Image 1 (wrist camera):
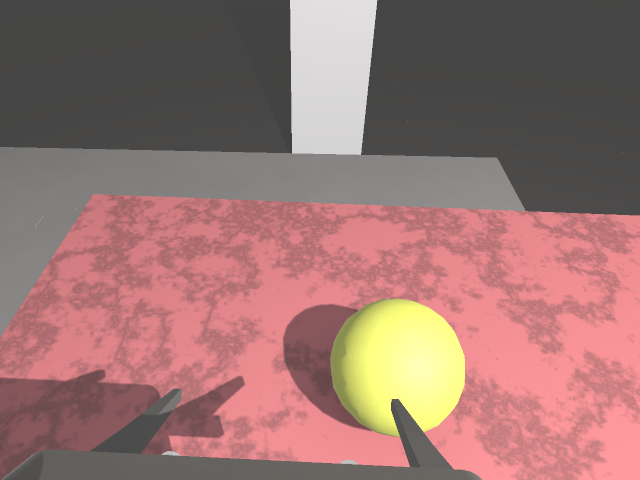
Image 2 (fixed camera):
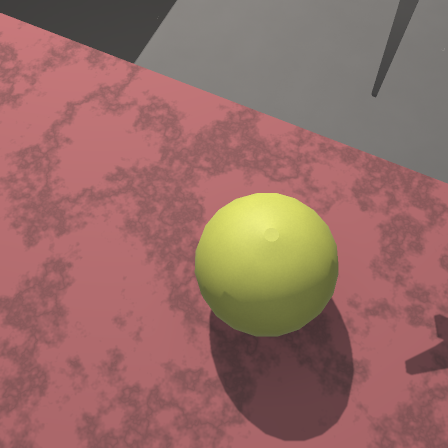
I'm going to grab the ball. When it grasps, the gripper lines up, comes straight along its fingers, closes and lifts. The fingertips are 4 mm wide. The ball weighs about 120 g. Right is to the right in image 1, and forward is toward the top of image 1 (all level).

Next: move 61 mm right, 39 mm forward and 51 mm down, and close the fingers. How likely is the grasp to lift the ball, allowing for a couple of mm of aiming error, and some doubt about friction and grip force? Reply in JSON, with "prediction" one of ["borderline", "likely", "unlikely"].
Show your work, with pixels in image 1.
Open fingertips: [342, 374] and [492, 381]
Their height above the table: 57 mm
Way in: clear.
The fingers overlap it by 7 mm from their tips.
They meet a corner or a slope.
That's too steep for friction to hold.
Answer: {"prediction": "unlikely"}

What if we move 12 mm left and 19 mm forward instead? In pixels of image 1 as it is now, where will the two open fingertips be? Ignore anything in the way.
[161, 346] and [354, 356]

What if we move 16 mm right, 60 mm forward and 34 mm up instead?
[240, 209] and [425, 217]

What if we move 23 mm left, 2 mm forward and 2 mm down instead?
[117, 390] and [324, 400]
